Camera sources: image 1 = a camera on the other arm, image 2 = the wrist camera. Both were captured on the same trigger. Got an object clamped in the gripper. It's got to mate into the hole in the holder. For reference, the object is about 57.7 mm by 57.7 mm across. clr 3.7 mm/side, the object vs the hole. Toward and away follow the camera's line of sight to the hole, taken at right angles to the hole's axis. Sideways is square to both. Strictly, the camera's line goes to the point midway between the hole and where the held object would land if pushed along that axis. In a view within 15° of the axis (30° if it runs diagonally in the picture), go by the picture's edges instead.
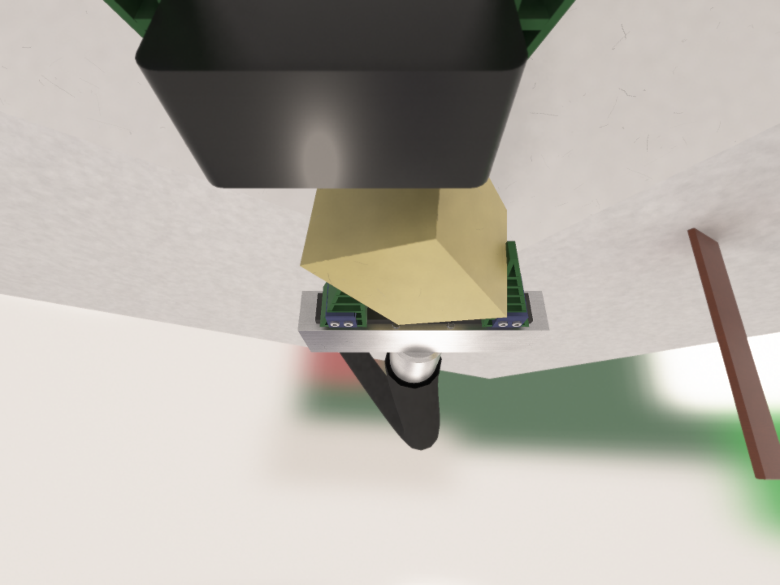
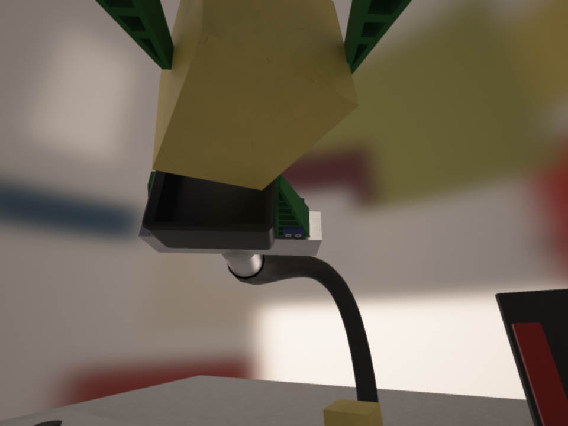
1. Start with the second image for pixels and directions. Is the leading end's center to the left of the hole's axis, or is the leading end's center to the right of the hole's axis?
Right
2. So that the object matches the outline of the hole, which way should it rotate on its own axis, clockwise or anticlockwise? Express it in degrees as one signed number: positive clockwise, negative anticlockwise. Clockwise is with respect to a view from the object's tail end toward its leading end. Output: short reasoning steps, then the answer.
Across its leading end, its midline runs from (156, 119) to (258, 147)
Matched to the hole, that would run from (157, 113) to (258, 153)
So it's rolled about 8° anticlockwise
Final answer: 8
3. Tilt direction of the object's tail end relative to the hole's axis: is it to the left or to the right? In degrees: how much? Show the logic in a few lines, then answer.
Leading end at (212, 135)
50 mm back along its center line: (253, 66)
If it were straight, that would be at (185, 47)
The difference has a component of 59.5 px to the right
At about 2.46 px/mm, that's 59.5 / 2.46 = 24.2 mm
Its tail end leans asin(24.2 / 50) = 29° that way, so its leading end points to the left
Final answer: 29° right
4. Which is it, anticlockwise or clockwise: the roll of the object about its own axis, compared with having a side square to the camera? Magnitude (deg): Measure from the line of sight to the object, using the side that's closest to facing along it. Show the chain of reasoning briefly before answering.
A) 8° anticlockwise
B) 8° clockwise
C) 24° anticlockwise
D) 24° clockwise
Across its leading end, its midline runs from (156, 119) to (258, 147)
Square to the camera, that would run from (162, 102) to (256, 163)
So it's rolled about 24° anticlockwise
Final answer: C
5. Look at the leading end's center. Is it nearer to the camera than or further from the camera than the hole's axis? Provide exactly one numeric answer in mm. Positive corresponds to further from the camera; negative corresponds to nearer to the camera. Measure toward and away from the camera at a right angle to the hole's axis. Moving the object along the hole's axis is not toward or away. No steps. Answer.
6.4
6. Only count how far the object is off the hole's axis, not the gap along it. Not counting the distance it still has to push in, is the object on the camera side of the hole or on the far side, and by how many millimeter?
On the far side, 6.4 mm.
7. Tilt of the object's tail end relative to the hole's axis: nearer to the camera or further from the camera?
Nearer
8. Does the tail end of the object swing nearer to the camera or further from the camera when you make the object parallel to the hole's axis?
Further
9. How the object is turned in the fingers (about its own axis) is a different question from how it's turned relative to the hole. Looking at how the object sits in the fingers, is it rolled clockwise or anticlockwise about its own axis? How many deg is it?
8° anticlockwise
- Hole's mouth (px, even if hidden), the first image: (358, 102)
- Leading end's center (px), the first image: (370, 185)
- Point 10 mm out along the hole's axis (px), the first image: (360, 128)
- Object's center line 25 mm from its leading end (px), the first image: (404, 219)
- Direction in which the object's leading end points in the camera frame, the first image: [-0.52, -0.37, -0.77]
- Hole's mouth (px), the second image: (216, 175)
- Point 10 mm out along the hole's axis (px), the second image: (213, 166)
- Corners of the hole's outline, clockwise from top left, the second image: (174, 134), (269, 137), (265, 224), (153, 221)
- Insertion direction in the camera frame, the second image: [-0.01, 0.44, 0.90]
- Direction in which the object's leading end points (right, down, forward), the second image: [-0.54, 0.35, 0.77]
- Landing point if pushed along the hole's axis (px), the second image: (222, 165)
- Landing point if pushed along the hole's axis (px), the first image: (366, 119)
